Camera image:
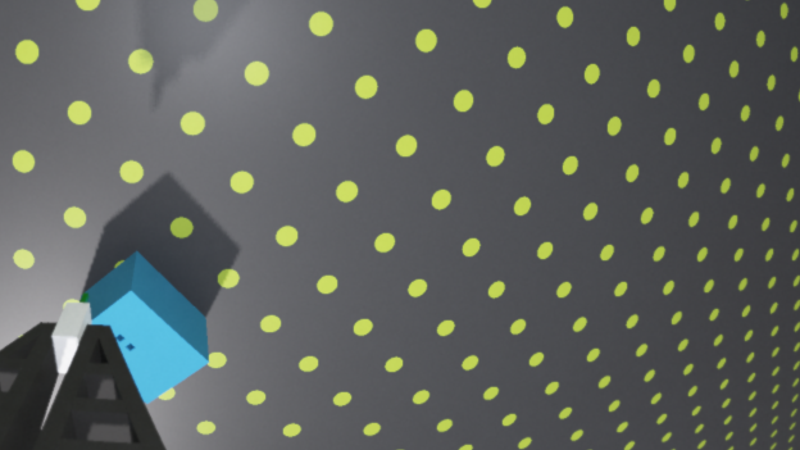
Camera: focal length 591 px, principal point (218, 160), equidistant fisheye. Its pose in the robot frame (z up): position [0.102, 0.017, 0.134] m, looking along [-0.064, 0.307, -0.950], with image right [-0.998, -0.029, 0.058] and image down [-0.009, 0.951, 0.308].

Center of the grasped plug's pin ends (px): (87, 302)
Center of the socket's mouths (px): (125, 342)
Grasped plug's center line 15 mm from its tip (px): (71, 343)
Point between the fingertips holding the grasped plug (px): (76, 337)
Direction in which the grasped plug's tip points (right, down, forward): [-0.01, -0.28, 0.96]
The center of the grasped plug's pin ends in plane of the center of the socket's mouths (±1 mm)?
No
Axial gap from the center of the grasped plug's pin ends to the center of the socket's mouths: 12.0 mm
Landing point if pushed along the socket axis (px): (94, 274)
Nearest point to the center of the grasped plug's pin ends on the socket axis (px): (121, 374)
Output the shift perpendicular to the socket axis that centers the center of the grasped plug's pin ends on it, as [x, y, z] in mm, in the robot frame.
[-6.0, 18.4, 0.0]
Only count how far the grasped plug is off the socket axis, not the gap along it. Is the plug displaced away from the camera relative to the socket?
No
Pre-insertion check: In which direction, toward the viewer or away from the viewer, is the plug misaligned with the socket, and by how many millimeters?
Toward the viewer, 16.7 mm
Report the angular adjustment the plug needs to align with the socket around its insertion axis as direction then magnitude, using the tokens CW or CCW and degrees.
CCW 40
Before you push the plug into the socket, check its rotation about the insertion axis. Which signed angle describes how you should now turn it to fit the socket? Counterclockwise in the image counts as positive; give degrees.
+40°
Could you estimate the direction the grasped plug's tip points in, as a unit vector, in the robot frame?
[-0.05, 0.03, -1.00]
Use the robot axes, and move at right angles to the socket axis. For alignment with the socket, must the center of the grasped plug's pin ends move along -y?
No
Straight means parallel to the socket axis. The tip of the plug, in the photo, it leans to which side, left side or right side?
right
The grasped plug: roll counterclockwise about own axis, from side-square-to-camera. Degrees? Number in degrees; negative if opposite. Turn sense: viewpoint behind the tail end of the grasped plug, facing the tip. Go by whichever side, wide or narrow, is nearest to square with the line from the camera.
23
